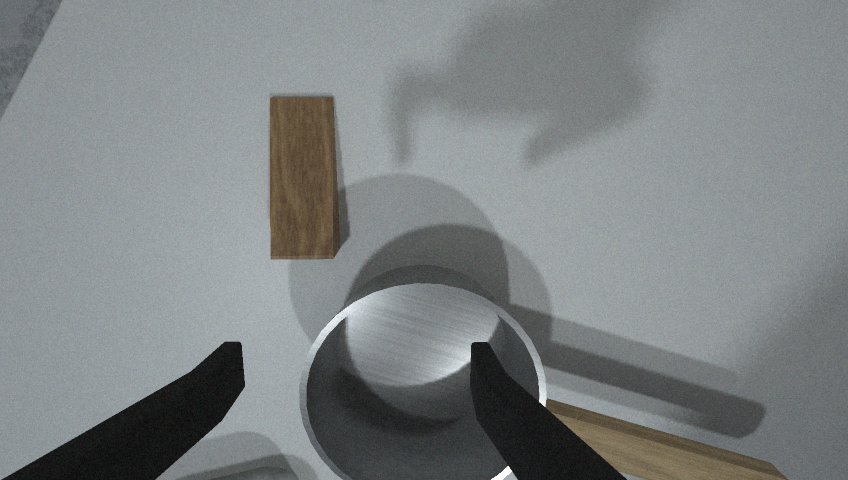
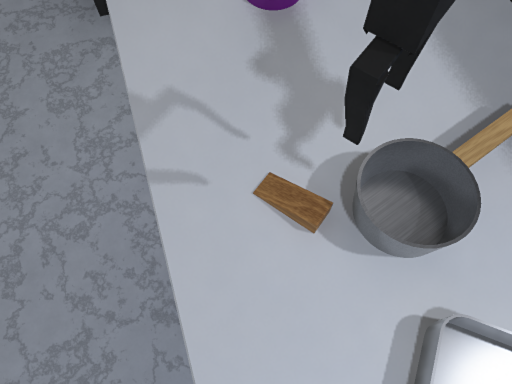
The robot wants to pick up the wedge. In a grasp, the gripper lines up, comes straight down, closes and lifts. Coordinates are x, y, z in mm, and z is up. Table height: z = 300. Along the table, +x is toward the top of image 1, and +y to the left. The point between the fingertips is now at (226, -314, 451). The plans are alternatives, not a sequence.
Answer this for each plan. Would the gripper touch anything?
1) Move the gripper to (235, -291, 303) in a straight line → Yes
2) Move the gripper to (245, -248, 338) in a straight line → No
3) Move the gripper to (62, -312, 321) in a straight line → Yes
